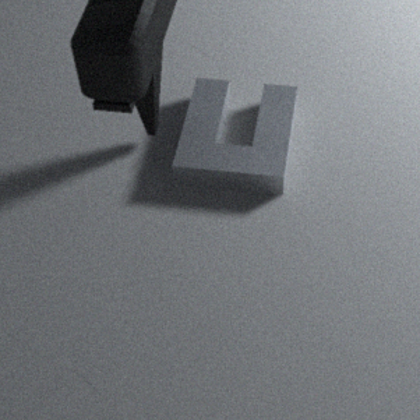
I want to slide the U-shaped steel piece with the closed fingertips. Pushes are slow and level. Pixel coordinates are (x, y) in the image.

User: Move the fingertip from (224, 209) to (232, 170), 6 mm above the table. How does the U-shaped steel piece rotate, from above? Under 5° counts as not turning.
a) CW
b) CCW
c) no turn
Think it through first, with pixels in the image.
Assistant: In the image, it goes mostly up.
The center of mass is at (237, 137).
The push's line passes through the center of mass.
Pushing up, through the center of mass, slides it with almost no turn.
Answer: c
